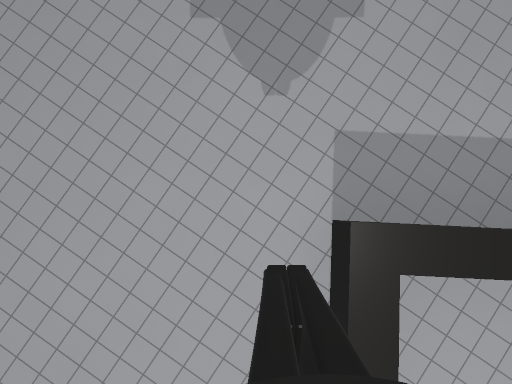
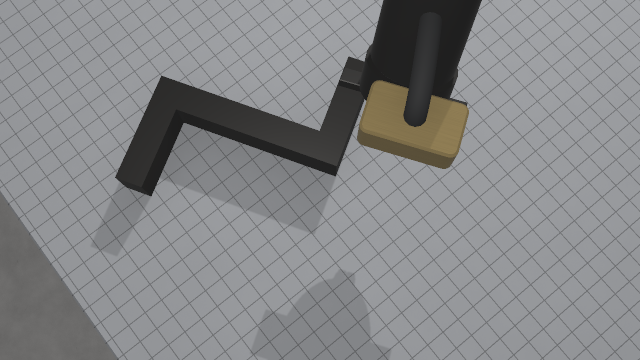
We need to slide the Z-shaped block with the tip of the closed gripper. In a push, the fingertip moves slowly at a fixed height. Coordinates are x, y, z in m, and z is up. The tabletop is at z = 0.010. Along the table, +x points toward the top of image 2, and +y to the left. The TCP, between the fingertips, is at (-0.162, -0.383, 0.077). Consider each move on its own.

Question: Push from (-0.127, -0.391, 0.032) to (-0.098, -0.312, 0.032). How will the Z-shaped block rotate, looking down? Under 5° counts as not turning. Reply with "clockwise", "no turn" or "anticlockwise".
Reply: anticlockwise

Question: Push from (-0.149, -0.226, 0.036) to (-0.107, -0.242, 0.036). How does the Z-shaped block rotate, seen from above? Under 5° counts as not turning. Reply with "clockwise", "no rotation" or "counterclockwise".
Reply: clockwise

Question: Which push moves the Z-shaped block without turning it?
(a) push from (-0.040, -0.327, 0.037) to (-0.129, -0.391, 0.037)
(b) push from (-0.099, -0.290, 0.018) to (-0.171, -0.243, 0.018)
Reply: (b)

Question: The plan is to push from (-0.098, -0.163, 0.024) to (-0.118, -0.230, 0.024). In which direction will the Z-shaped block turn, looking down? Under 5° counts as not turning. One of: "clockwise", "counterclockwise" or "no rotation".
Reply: no rotation

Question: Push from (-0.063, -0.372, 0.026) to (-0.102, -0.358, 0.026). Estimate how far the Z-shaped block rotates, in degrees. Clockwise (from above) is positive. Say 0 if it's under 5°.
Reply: 9

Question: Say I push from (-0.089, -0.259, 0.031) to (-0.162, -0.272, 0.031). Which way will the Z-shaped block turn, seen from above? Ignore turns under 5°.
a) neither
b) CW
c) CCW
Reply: c

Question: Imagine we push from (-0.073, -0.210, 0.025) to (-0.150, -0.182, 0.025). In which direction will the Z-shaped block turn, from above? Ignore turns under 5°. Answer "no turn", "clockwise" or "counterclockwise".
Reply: counterclockwise

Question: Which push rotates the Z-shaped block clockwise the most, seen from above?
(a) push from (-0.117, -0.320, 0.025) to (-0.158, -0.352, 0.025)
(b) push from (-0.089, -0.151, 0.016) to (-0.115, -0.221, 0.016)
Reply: (a)
